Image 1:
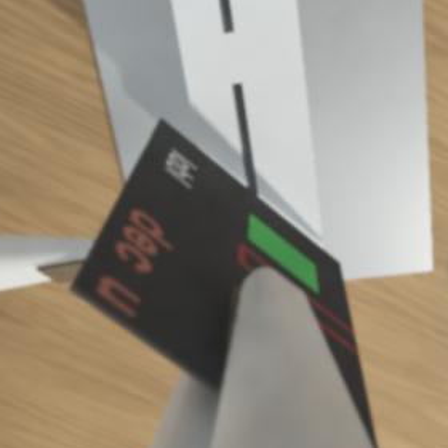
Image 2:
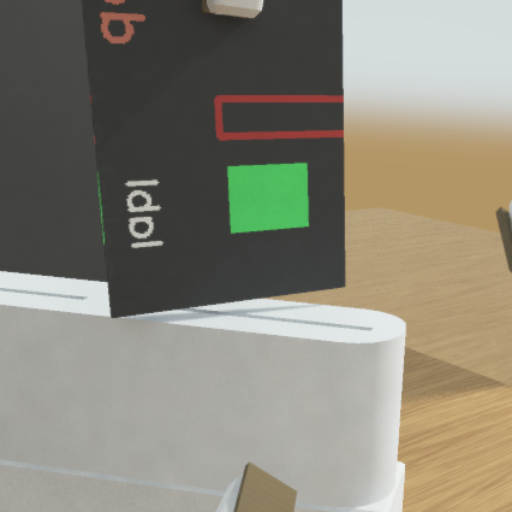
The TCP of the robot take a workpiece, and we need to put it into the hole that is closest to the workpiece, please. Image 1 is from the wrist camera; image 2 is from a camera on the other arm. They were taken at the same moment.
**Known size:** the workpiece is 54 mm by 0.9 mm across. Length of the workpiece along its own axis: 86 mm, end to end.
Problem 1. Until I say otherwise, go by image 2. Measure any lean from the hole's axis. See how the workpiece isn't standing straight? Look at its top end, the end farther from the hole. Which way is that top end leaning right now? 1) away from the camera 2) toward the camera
1

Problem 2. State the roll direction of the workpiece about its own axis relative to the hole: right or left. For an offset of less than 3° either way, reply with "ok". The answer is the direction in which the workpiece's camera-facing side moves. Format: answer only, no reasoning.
right

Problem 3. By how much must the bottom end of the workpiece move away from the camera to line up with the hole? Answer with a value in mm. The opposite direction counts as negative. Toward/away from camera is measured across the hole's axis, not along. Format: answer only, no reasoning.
-1

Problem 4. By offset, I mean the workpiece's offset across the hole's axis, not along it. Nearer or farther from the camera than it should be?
farther
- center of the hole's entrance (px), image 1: (254, 199)
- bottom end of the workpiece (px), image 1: (253, 193)
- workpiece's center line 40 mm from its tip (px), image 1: (249, 264)
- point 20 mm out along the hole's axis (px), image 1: (252, 236)
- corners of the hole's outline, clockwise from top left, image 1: (231, 84), (242, 82), (274, 300), (264, 301)
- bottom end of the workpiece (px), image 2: (237, 301)
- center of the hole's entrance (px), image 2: (248, 316)
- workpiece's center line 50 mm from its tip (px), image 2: (225, 61)
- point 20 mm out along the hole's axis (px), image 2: (249, 225)
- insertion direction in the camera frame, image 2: [-0.06, 0.96, 0.29]
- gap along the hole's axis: 3 mm
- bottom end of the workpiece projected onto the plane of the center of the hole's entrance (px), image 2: (236, 314)
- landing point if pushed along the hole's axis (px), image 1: (253, 189)

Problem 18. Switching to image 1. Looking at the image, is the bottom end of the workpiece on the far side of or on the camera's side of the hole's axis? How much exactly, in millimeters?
camera's side, 3 mm

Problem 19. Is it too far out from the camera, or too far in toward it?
Too far in toward the camera, 3 mm.

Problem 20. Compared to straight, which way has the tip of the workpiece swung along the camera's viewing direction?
Away from the camera

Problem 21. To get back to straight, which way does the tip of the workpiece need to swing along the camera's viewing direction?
Toward the camera

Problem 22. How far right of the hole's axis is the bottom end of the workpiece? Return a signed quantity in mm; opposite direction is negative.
0
